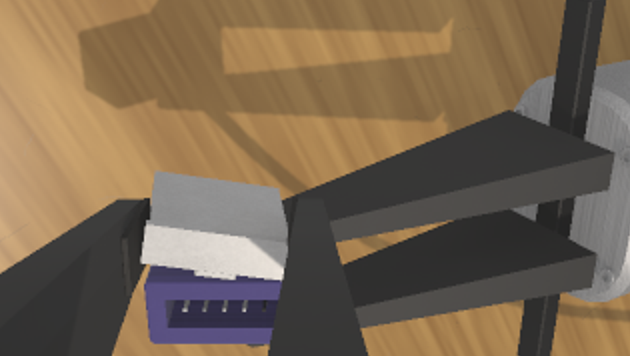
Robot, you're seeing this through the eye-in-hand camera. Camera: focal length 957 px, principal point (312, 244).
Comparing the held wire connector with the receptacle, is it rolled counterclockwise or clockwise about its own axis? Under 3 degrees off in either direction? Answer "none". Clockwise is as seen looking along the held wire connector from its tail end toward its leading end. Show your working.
Across its leading end, its midline runs from (152, 186) to (275, 203)
Matched to the receptacle, that would run from (152, 198) to (276, 191)
So it's rolled about 12° clockwise
Answer: clockwise
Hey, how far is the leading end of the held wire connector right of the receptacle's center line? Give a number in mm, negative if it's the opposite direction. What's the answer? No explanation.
-6.8
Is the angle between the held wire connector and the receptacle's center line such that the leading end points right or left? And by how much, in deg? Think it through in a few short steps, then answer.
Leading end at (214, 194)
20 mm back along its center line: (217, 236)
If it were straight, that would be at (202, 242)
The difference has a component of 13.6 px right
At about 5.7 px/mm, that's 13.6 / 5.7 = 2.4 mm
Its tail end leans asin(2.4 / 20) = 7° that way, so its leading end points left
Answer: left, 7 degrees
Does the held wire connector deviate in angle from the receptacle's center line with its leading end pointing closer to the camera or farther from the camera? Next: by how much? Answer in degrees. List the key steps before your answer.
Leading end at (214, 194)
20 mm back along its center line: (217, 236)
If it were straight, that would be at (202, 242)
The difference has a component of 8.2 px closer to the camera
At about 4.99 px/mm, that's 8.2 / 4.99 = 1.6 mm
Its tail end leans asin(1.6 / 20) = 5° that way, so its leading end points farther from the camera
Answer: farther, 5 degrees
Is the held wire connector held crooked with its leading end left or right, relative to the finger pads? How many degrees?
left, 8 degrees
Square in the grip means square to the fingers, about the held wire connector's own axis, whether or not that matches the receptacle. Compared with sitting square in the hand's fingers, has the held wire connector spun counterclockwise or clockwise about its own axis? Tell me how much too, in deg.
clockwise, 12 degrees
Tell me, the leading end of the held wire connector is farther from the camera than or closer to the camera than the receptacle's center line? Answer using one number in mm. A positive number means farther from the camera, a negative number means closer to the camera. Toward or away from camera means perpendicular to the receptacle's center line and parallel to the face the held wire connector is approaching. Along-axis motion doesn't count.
-27.7
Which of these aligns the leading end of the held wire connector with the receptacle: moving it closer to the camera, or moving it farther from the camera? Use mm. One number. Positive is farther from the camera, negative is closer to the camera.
27.7
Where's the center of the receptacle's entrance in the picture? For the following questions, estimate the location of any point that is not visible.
(223, 314)
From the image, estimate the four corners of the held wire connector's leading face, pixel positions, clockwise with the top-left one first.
(155, 170), (278, 187), (272, 218), (150, 202)
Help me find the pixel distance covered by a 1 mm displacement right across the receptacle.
4.8
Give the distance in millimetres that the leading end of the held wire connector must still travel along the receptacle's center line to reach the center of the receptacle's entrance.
1.8 mm
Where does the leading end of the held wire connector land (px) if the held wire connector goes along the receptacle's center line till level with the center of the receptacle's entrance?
(215, 190)
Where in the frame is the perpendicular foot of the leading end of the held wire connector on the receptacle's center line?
(222, 318)
